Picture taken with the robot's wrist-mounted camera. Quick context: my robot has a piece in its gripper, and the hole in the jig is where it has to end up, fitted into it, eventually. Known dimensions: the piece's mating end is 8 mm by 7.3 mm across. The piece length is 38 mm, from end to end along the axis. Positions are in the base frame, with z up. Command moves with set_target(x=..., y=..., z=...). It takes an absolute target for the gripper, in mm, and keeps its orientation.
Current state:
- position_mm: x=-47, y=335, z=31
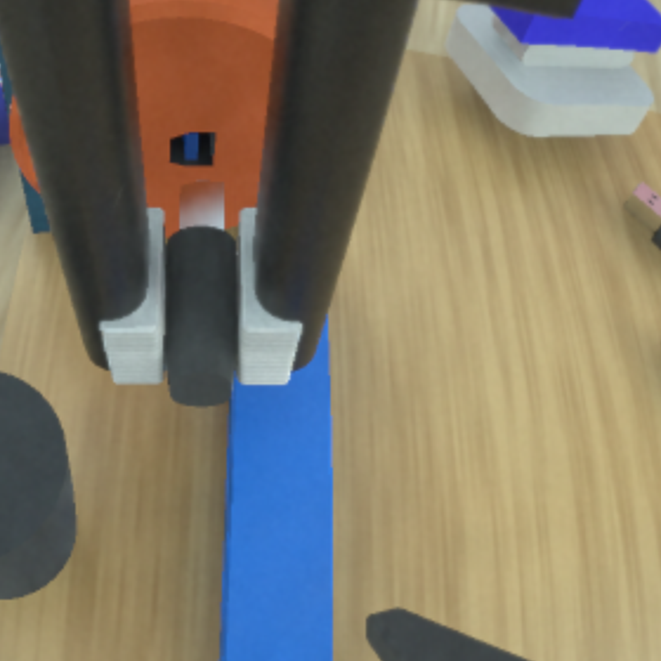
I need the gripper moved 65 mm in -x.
set_target(x=-112, y=335, z=31)
